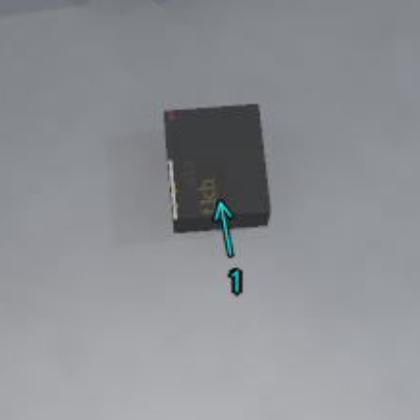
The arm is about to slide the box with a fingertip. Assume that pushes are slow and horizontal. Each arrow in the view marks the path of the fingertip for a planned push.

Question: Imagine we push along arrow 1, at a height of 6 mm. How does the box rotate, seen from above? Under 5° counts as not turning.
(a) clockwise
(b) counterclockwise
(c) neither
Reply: c
